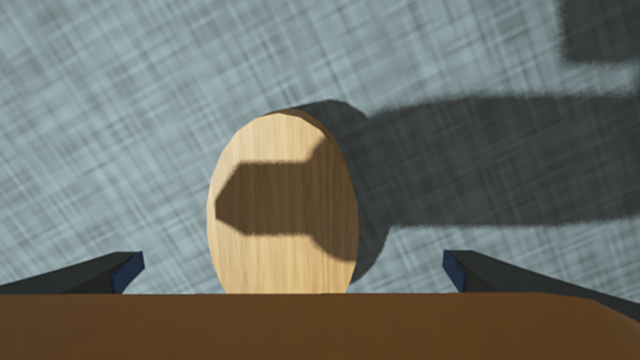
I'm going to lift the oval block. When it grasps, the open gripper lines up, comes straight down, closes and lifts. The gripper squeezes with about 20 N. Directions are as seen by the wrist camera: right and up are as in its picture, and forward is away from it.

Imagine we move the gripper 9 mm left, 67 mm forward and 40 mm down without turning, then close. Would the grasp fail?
Yes.

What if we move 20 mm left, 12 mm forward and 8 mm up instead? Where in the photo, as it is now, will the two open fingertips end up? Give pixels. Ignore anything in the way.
[104, 230] and [373, 229]

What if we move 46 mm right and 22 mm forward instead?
[289, 246] and [540, 245]

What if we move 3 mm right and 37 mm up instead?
[154, 146] and [452, 143]

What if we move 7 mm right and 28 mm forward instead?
[197, 243] and [436, 242]
